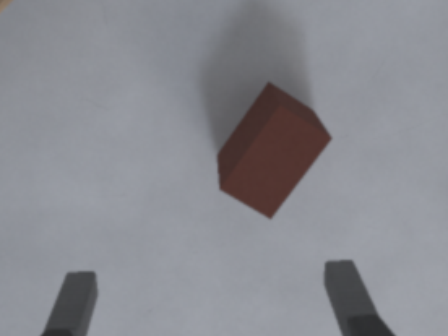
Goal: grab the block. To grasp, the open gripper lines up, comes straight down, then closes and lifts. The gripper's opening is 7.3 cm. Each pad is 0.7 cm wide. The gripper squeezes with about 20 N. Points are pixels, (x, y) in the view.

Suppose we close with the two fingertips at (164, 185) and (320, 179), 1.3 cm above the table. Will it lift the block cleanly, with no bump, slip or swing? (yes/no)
no
